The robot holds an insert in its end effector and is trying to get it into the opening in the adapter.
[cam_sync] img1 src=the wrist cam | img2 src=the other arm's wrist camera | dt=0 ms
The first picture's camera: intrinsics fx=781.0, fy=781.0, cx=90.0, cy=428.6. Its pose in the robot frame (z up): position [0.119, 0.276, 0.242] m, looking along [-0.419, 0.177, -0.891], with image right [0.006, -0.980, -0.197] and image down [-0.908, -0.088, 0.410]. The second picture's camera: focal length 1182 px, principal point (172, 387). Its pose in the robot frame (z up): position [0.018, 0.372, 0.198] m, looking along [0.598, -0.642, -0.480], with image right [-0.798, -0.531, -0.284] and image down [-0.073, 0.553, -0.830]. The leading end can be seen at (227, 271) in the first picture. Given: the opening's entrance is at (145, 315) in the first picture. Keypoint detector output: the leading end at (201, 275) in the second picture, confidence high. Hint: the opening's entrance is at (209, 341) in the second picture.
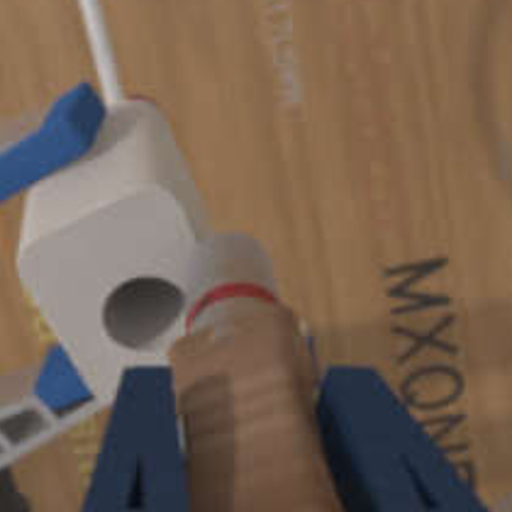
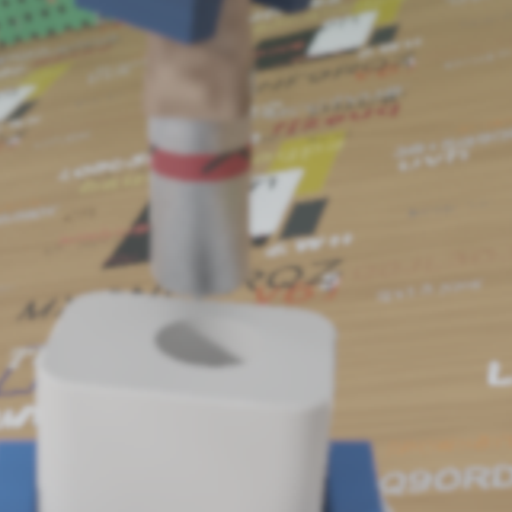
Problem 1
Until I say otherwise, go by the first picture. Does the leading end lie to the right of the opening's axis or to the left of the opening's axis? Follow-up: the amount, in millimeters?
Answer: 11.2 mm right
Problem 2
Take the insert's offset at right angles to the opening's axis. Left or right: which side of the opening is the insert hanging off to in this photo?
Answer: right
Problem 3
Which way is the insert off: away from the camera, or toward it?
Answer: toward
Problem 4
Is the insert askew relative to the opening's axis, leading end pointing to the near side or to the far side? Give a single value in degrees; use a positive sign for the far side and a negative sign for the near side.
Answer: 2
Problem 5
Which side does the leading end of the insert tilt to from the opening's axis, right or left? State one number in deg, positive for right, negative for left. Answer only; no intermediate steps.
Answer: 4
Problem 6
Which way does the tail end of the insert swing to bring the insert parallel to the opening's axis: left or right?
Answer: right
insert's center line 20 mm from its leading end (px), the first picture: (240, 360)
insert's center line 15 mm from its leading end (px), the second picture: (200, 147)
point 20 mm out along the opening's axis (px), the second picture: (220, 154)
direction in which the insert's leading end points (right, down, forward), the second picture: [0.02, 0.85, 0.52]
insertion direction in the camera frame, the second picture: [-0.04, 0.87, 0.48]
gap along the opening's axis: 2.0 mm
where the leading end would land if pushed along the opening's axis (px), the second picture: (200, 292)
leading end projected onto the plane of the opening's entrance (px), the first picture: (225, 263)
